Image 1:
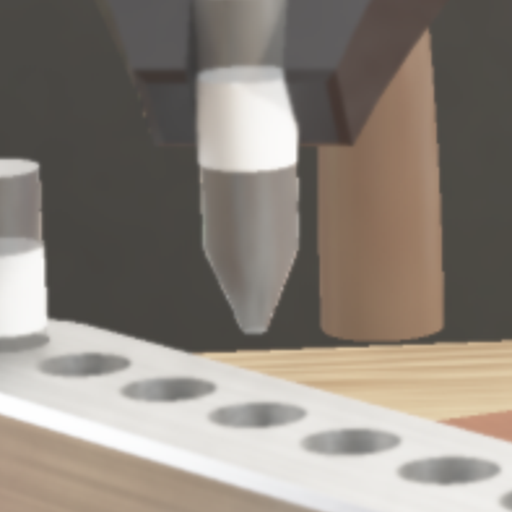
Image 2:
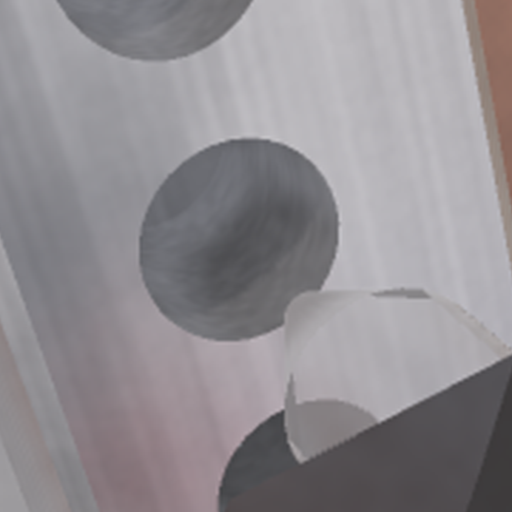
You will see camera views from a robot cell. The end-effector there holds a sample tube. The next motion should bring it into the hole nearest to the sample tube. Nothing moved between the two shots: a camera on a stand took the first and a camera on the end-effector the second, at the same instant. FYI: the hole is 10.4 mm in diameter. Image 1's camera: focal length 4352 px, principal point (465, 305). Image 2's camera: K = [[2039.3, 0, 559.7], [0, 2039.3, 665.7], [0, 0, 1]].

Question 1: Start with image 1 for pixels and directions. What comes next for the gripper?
It's lined up and straight, so push it straight in.
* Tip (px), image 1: (254, 330)
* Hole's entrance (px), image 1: (256, 415)
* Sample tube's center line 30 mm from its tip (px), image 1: (243, 37)
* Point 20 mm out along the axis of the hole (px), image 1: (250, 222)
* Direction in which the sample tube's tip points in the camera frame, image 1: [0.03, 0.97, 0.23]
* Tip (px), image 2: (308, 316)
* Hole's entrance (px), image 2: (241, 242)
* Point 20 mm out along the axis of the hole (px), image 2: (418, 413)
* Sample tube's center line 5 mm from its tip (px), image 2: (353, 360)
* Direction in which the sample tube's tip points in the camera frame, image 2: [-0.48, -0.51, 0.71]
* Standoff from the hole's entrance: 9 mm
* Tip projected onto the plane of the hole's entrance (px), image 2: (238, 247)
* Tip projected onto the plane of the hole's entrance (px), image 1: (257, 414)

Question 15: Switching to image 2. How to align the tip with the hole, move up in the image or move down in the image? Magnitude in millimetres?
0 mm
